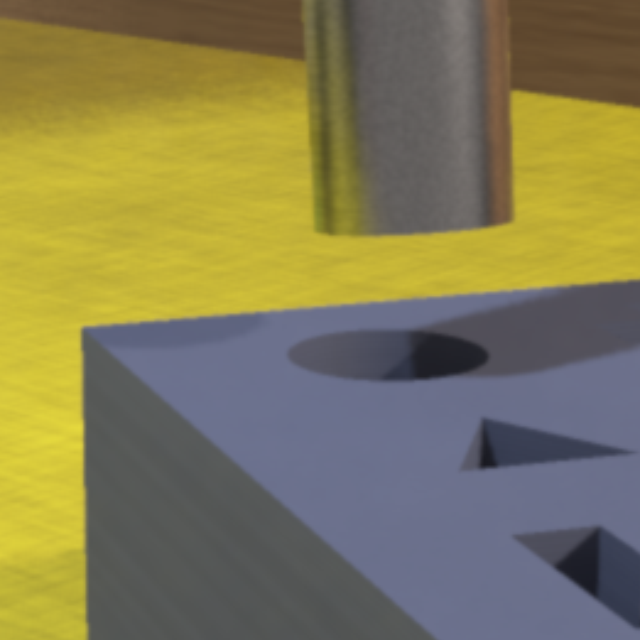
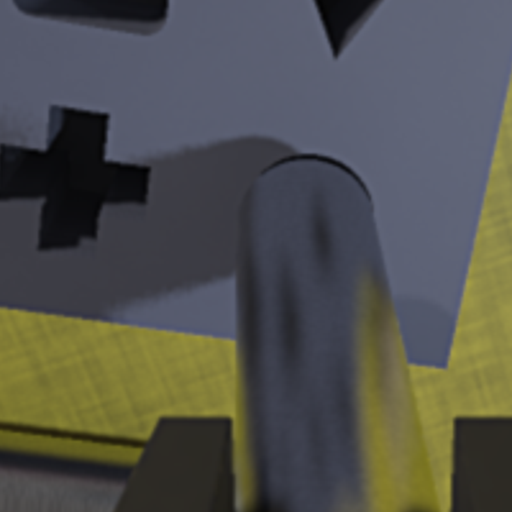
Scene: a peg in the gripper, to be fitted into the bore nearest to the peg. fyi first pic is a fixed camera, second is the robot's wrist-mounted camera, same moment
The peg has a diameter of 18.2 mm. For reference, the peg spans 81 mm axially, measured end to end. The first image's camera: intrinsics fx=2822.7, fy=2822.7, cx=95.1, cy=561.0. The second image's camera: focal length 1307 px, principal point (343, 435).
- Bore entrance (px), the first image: (387, 354)
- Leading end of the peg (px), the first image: (414, 224)
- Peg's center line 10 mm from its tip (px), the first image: (409, 113)
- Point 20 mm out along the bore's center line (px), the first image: (391, 140)
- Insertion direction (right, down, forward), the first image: [0.02, 0.94, 0.33]
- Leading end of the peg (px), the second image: (305, 226)
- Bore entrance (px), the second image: (308, 219)
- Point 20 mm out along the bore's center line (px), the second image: (317, 259)
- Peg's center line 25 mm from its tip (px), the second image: (314, 309)
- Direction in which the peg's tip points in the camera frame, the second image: [-0.07, -0.52, 0.85]
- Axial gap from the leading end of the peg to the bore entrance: 1.3 cm
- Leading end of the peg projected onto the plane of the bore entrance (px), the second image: (301, 203)
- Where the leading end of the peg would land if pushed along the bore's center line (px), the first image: (411, 358)
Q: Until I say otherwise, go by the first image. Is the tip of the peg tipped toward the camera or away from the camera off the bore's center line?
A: Toward
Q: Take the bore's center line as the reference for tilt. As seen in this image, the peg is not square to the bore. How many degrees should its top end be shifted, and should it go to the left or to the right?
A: 4 degrees, to the right
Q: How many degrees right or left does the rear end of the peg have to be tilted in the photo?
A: 4° right.
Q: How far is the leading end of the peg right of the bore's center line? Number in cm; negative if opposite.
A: 0.2
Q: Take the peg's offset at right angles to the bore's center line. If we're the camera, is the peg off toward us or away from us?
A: toward us
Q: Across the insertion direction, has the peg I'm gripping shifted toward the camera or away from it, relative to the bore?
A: It has shifted toward the camera.
